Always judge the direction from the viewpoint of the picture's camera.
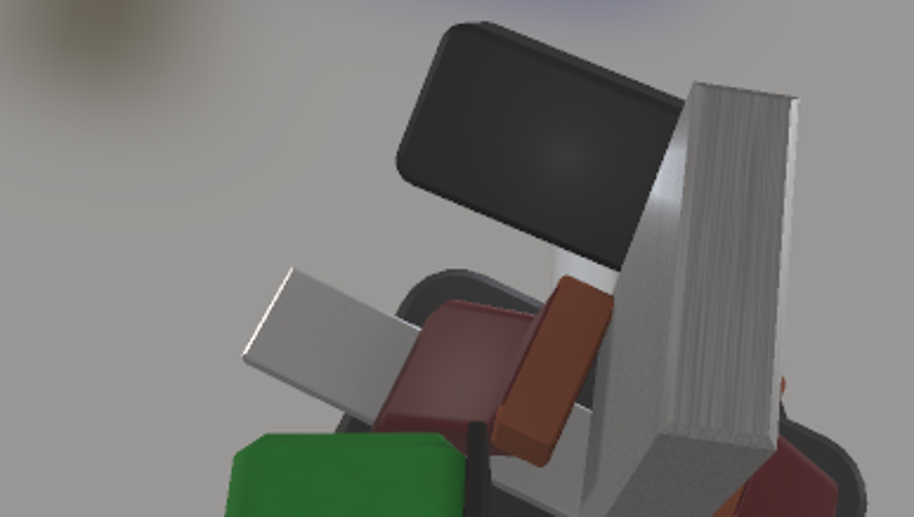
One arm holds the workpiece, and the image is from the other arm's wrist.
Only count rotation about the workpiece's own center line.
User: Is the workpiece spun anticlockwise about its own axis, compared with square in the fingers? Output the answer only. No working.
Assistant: yes
